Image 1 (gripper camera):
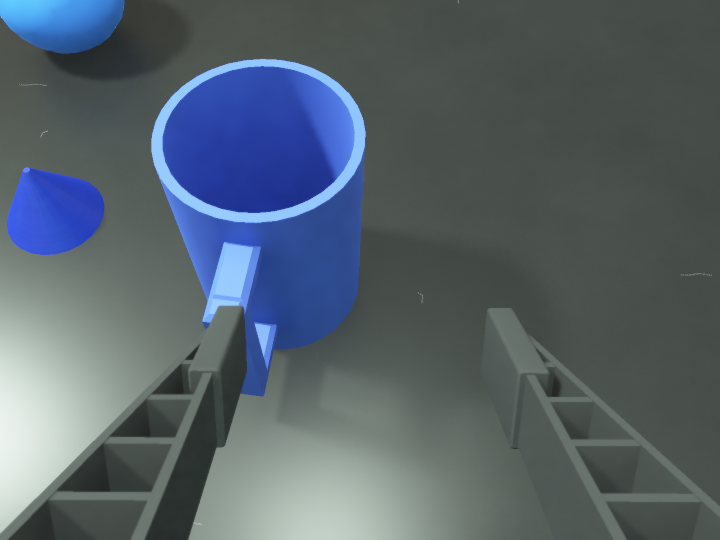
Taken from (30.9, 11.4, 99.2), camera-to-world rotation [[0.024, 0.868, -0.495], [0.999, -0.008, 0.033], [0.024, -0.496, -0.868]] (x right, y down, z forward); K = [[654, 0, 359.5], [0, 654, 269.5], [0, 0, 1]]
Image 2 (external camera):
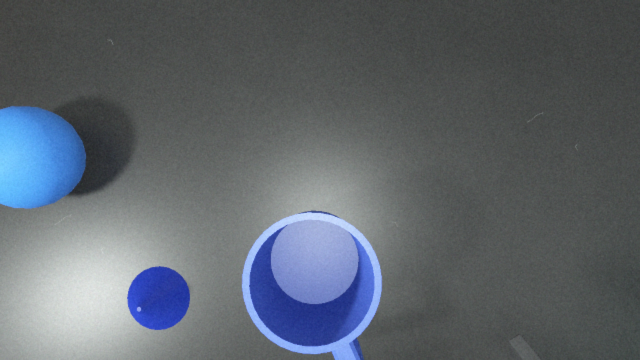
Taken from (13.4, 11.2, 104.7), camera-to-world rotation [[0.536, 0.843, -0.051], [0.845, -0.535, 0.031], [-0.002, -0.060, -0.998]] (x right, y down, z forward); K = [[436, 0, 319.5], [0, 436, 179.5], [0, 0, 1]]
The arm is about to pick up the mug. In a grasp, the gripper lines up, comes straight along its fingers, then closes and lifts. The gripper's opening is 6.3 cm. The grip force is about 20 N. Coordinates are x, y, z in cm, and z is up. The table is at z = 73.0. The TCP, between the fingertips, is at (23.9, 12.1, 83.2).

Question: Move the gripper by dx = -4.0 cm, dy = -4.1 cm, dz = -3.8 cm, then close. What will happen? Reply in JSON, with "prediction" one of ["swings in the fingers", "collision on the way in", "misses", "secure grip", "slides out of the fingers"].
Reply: {"prediction": "secure grip"}

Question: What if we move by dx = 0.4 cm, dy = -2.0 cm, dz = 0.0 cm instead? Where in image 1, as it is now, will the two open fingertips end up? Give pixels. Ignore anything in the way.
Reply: (166, 356) and (408, 357)

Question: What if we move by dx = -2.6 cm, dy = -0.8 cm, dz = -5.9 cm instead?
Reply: (249, 339) and (423, 340)

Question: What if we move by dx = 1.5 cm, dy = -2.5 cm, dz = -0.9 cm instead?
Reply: (150, 405) and (388, 407)

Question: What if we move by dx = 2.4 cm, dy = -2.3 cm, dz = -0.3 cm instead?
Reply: (148, 433) and (401, 435)
